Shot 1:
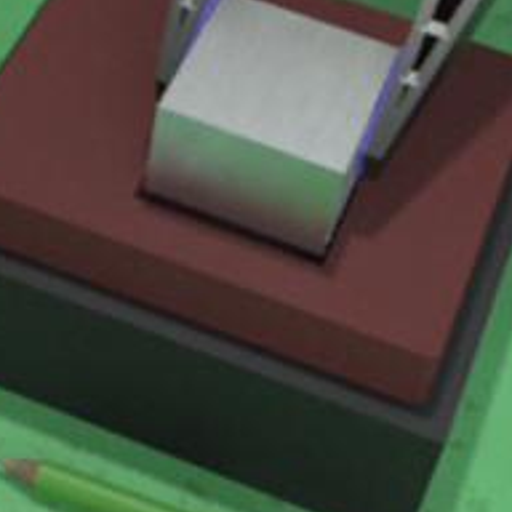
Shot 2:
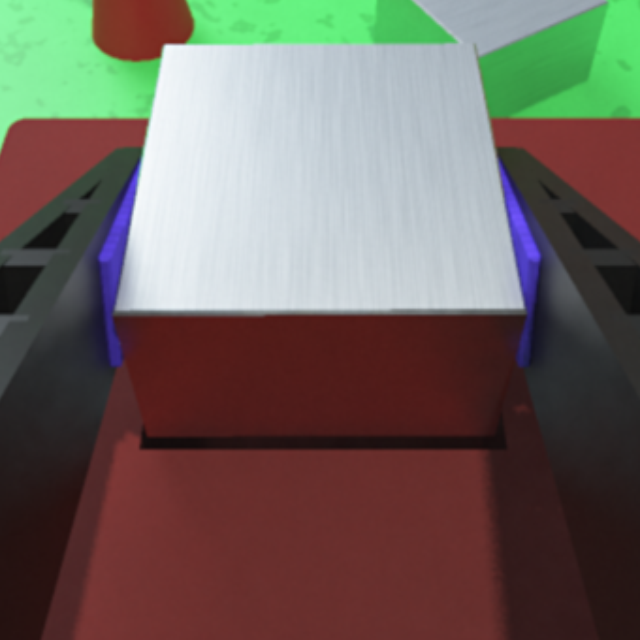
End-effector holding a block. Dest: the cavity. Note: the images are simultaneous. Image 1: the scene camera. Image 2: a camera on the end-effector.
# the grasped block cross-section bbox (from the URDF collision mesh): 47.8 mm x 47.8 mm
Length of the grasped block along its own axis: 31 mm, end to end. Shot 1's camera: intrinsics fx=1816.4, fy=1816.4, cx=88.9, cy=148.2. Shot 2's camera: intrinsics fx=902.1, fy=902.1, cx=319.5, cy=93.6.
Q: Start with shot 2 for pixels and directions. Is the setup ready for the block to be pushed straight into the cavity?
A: Yes. It's lined up and straight, so push it straight in.
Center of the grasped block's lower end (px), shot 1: (262, 160)
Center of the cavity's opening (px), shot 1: (259, 165)
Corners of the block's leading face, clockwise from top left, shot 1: (208, 72), (375, 132), (321, 256), (143, 189)
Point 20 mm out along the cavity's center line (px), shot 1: (271, 111)
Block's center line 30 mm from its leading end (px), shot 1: (281, 78)
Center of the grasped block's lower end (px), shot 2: (320, 290)
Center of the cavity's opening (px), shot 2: (322, 293)
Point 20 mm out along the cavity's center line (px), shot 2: (323, 213)
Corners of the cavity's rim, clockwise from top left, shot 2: (180, 172), (464, 172), (507, 449), (138, 449)
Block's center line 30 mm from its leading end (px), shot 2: (319, 162)
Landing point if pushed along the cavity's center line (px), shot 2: (320, 296)
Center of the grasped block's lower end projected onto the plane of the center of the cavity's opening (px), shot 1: (261, 164)
